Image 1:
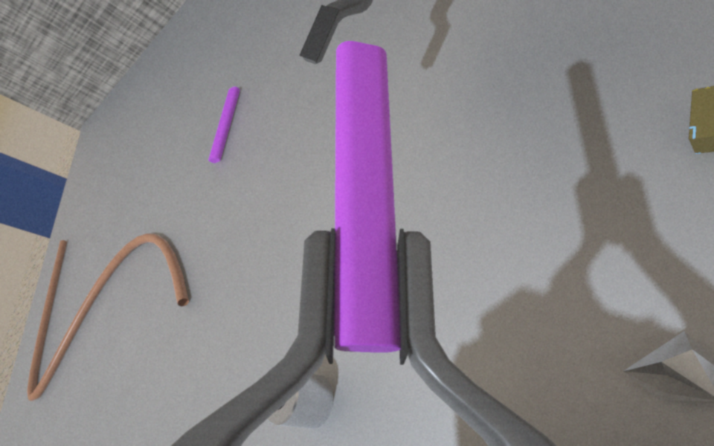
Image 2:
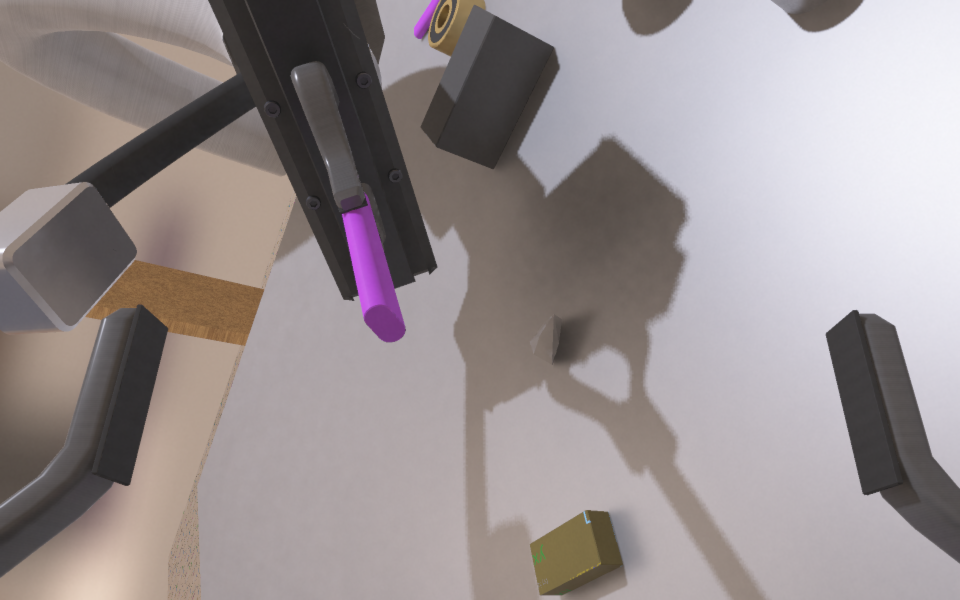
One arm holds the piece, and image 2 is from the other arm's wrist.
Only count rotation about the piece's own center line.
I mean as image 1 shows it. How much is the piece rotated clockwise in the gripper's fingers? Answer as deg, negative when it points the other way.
16
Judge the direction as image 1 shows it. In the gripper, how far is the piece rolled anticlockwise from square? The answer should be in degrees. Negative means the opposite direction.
-16
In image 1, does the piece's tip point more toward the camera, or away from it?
Away
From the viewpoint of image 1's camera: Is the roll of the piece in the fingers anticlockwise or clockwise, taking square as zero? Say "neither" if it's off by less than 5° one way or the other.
Clockwise
